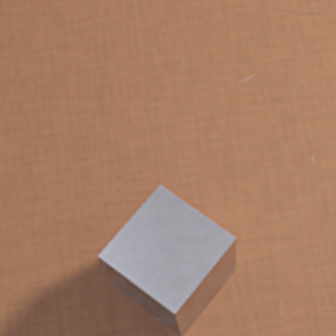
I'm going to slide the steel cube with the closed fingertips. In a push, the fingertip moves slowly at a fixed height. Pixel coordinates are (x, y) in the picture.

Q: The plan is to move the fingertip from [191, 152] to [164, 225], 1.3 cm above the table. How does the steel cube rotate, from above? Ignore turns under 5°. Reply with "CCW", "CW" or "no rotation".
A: CCW

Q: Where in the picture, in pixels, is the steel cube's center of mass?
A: [171, 263]
